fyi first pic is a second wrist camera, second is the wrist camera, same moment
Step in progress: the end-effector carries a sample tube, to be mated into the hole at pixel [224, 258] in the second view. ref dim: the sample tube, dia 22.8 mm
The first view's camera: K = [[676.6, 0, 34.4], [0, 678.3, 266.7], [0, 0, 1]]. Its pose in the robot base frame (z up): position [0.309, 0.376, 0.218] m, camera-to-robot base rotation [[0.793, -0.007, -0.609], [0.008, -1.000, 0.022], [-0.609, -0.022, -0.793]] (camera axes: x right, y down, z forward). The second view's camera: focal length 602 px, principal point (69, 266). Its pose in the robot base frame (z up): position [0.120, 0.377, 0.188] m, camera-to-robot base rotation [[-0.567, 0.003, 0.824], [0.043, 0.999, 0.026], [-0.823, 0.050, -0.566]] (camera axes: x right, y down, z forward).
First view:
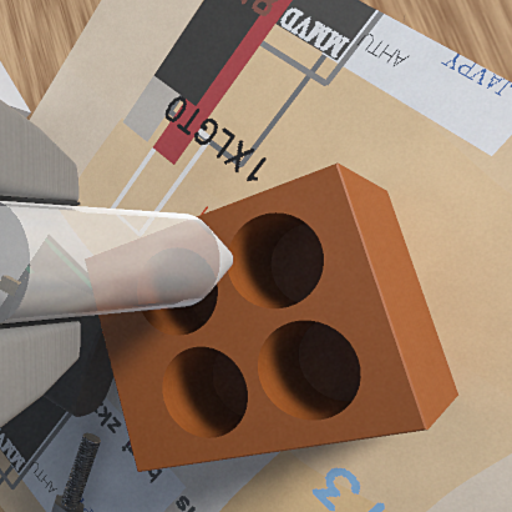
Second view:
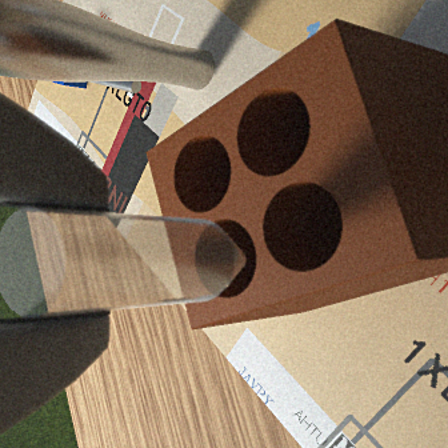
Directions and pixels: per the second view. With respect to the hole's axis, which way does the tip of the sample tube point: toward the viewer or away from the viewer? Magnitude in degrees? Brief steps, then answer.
Tip at (237, 259)
50 mm back along its center line: (127, 261)
If it were straight, that would be at (105, 268)
The difference has a component of 20.1 px toward the viewer
At about 2.56 px/mm, that's 20.1 / 2.56 = 7.9 mm
Its back end leans asin(7.9 / 50) = 9° that way, so its tip points away from the viewer
Answer: Away, 9 deg
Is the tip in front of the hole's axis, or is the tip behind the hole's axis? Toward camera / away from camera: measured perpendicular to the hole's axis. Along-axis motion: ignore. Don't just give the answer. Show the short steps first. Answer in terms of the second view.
The second view: tip at (237, 259), hole at (224, 258)
The first view: tip at (223, 259), hole at (273, 260)
Let g be the gap along the axis, d the offset away from the second view's camera, and s the offset downward in the second view
s ≈ 0.7 mm
In the second view it looks -3.9 mm out along the axis: 0.66 g + 0.75 d = -3.9
In the first view it looks 12.5 mm out along the axis: 0.31 g - 0.94 d + 0.13 s = 12.5
Solving: g = 6.6 mm, d = -11.0 mm
Answer: In front
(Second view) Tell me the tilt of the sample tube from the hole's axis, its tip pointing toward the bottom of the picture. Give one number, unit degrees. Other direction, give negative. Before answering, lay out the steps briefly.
Tip at (237, 259)
50 mm back along its center line: (127, 261)
If it were straight, that would be at (105, 268)
The difference has a component of 5.9 px toward the top of the picture
At about 4.06 px/mm, that's 5.9 / 4.06 = 1.5 mm
Its back end leans asin(1.5 / 50) = 2° that way, so its tip points toward the bottom of the picture
Answer: 2
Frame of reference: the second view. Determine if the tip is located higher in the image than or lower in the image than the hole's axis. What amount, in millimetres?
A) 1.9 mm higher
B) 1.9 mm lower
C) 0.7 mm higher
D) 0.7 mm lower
D
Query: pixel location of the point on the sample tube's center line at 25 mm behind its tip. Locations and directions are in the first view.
(168, 260)
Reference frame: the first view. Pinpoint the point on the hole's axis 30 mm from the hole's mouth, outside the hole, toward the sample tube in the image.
(230, 256)
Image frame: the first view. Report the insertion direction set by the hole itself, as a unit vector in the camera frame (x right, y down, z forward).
[0.61, 0.02, 0.79]
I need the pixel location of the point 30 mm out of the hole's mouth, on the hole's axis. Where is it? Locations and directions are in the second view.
(154, 262)
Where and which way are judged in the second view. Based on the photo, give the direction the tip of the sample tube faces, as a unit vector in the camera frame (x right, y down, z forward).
[0.73, -0.01, 0.69]
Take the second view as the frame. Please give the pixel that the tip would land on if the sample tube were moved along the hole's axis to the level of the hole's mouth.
(252, 258)
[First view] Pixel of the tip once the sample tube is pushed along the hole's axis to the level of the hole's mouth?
(233, 260)
